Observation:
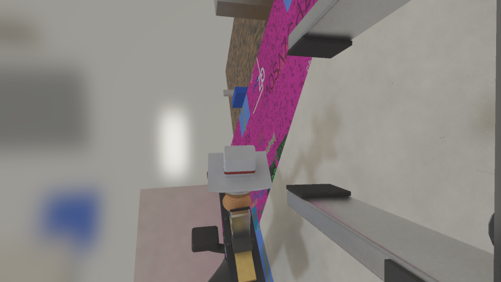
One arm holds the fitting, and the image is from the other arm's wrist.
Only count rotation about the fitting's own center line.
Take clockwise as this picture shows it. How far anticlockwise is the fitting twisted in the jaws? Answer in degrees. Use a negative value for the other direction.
-4.7
